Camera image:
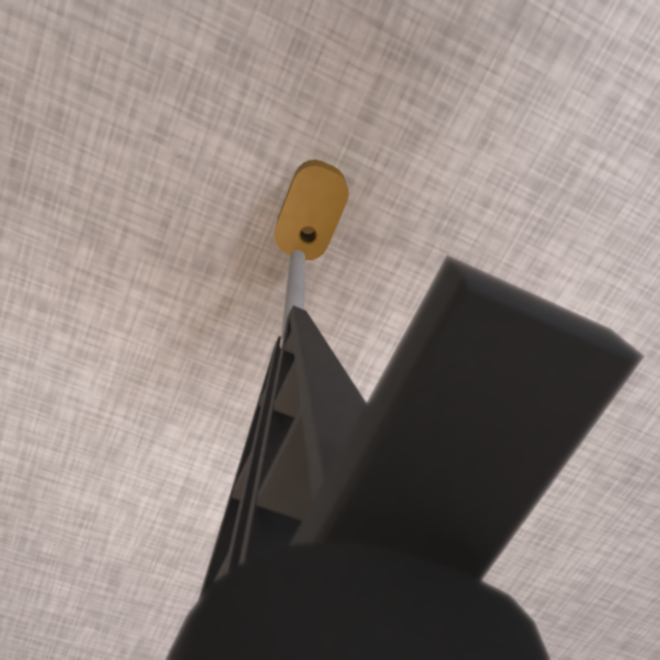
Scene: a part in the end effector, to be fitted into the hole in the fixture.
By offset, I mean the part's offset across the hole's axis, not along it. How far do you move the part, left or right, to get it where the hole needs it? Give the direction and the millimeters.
4.4 mm right

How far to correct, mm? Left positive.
-4.4 mm

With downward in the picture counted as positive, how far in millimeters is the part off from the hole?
+7.1 mm
